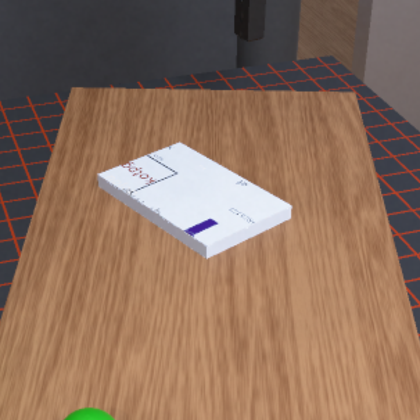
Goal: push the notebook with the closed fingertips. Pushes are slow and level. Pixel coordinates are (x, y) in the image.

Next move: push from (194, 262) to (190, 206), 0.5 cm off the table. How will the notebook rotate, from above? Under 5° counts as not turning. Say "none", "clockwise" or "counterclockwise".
counterclockwise
